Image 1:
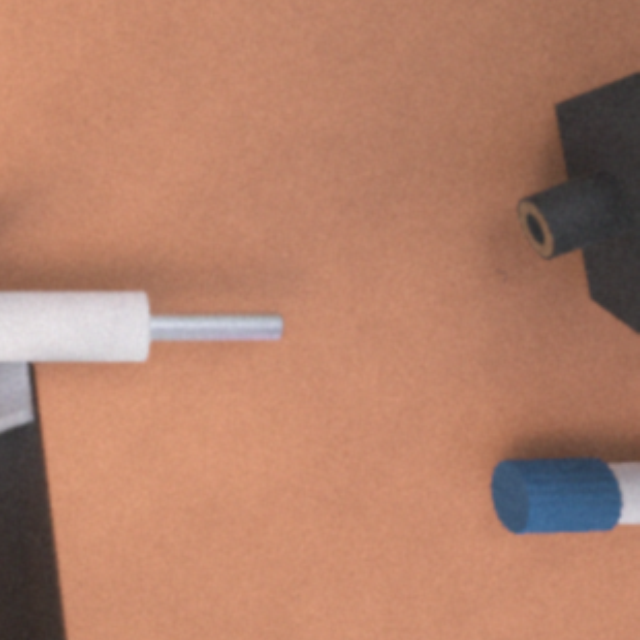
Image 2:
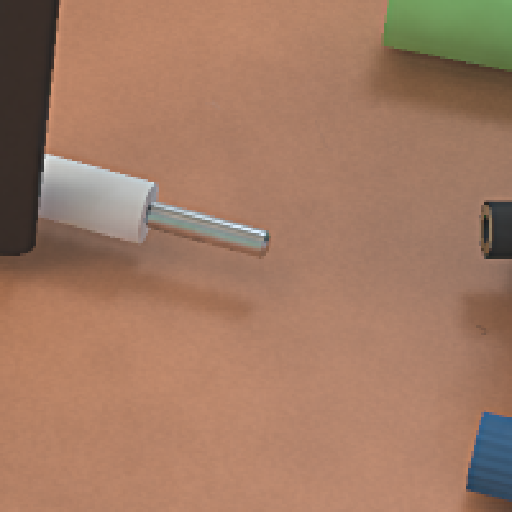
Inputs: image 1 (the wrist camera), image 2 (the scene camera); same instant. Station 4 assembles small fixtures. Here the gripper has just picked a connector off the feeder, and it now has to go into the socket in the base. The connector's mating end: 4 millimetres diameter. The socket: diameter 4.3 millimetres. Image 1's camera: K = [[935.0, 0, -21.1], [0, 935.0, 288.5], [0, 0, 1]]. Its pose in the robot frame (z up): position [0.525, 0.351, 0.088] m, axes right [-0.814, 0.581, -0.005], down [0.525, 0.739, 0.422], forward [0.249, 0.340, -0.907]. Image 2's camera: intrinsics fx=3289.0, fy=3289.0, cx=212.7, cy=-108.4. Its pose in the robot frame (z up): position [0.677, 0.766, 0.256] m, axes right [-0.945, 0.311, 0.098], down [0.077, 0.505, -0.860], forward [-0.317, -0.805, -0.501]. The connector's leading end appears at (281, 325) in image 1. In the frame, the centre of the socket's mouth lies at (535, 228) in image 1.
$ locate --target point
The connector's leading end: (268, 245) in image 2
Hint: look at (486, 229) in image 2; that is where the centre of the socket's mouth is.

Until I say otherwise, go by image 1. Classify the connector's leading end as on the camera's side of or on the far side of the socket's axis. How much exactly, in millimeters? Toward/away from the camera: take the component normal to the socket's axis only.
Far side, 3 mm
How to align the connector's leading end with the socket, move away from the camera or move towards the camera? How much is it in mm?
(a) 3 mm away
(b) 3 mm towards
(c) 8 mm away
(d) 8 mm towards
b
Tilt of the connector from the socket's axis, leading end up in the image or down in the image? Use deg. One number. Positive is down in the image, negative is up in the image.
20
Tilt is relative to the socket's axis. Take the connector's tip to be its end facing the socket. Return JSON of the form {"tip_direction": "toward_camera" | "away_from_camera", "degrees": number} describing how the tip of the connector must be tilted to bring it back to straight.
{"tip_direction": "toward_camera", "degrees": 13}
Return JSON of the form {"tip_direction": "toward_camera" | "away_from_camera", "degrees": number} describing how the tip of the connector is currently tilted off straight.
{"tip_direction": "away_from_camera", "degrees": 13}
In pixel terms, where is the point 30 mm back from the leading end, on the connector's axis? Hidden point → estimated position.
(51, 326)
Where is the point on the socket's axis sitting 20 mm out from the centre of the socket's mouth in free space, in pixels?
(373, 289)
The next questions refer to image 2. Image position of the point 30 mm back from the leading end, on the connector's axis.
(68, 192)
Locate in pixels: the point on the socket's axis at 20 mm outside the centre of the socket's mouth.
(349, 227)
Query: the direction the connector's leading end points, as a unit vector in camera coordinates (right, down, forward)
[0.95, 0.23, -0.20]
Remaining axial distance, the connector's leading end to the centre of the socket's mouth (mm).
32 mm
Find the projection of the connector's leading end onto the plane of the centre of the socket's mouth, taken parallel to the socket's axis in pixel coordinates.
(486, 247)
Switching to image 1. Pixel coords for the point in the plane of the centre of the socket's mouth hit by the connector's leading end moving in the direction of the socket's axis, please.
(529, 234)
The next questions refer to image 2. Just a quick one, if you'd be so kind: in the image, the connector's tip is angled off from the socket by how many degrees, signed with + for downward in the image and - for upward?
+14°
